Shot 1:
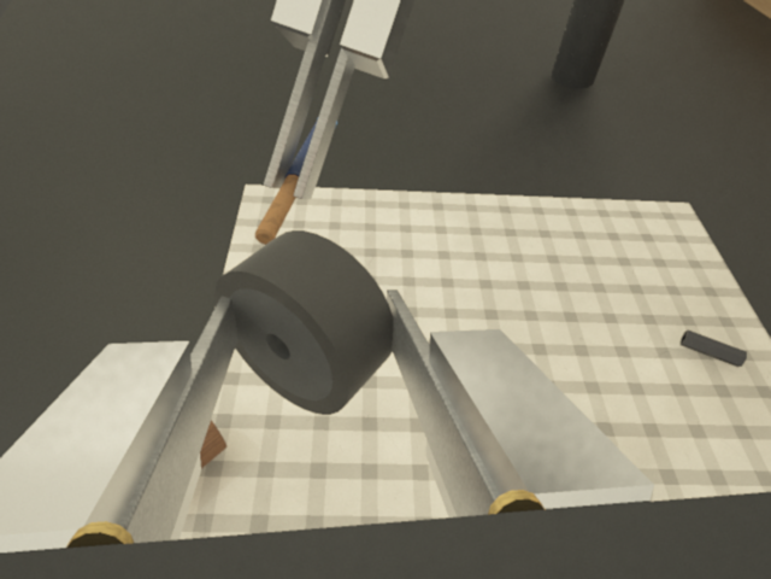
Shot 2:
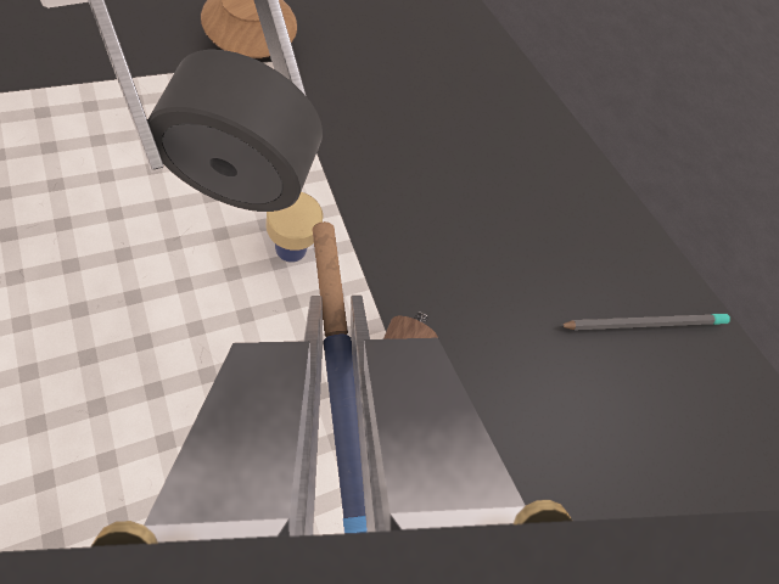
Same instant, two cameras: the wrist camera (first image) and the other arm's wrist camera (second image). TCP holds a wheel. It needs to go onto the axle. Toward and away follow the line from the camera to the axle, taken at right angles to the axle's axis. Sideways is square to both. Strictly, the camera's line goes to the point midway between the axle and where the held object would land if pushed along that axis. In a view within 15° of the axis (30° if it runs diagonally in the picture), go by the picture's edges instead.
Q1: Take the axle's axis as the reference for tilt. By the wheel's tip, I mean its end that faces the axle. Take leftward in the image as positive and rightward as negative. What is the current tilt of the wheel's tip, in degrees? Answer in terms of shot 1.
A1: -23°

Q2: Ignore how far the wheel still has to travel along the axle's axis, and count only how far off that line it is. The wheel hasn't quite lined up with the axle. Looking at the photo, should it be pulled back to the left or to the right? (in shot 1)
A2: It should be pulled back to the left.
